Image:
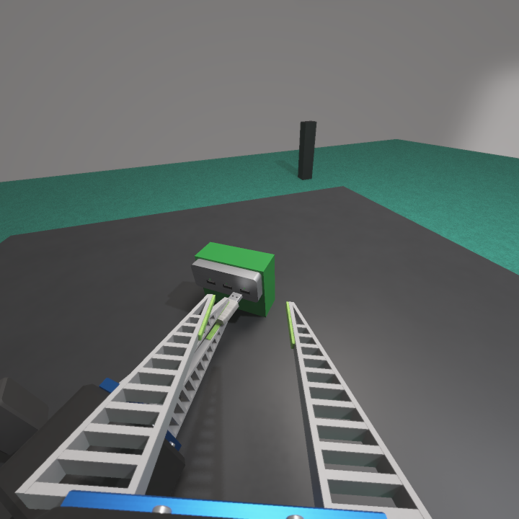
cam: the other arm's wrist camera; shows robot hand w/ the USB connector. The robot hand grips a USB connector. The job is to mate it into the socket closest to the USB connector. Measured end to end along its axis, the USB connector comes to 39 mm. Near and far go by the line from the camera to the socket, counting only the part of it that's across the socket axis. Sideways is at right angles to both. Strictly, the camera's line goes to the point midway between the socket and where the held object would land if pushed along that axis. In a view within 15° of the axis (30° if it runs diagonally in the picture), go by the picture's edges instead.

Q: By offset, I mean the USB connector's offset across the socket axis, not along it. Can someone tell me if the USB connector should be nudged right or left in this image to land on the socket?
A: It should be nudged right.
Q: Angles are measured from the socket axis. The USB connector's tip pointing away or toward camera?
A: toward
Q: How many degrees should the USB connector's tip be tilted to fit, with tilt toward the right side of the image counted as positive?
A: -3.0°
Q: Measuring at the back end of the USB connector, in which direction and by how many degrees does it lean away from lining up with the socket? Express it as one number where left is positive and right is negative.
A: +3.0°
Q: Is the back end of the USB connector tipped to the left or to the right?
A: left
